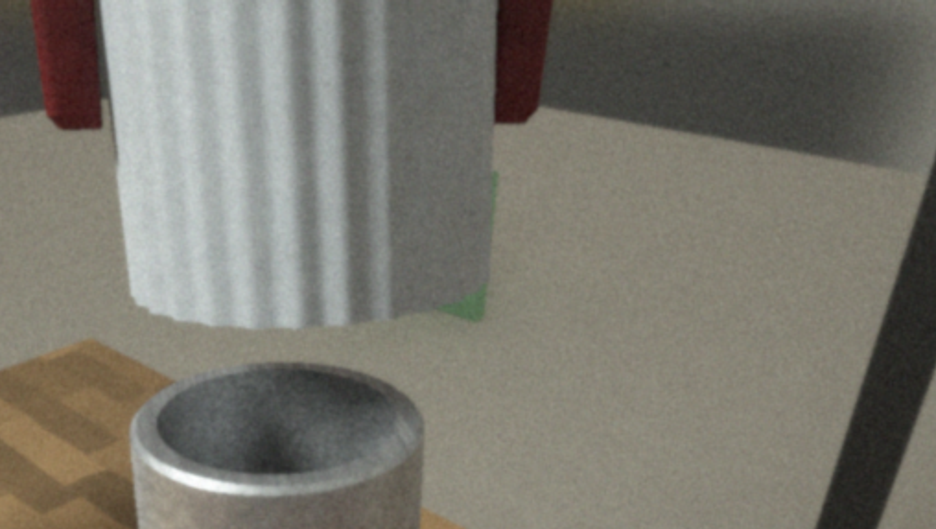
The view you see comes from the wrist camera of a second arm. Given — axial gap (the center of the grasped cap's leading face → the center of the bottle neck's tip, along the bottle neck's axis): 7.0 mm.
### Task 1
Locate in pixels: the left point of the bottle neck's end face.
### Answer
[130, 418]
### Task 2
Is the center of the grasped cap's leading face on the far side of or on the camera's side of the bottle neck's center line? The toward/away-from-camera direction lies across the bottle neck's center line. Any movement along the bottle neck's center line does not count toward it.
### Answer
Far side
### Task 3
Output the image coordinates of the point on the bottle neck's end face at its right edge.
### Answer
[423, 413]
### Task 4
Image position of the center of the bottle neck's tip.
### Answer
[277, 416]
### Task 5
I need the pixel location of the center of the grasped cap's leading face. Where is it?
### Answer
[309, 278]
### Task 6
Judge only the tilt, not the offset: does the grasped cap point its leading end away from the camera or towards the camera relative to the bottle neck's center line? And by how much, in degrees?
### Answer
5° towards
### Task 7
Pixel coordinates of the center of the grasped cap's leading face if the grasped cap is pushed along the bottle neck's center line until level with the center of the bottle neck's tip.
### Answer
[310, 369]
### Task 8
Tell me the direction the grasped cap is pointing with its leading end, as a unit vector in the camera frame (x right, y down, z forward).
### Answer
[0.05, 0.92, 0.39]
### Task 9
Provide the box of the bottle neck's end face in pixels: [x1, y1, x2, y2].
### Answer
[129, 360, 424, 489]
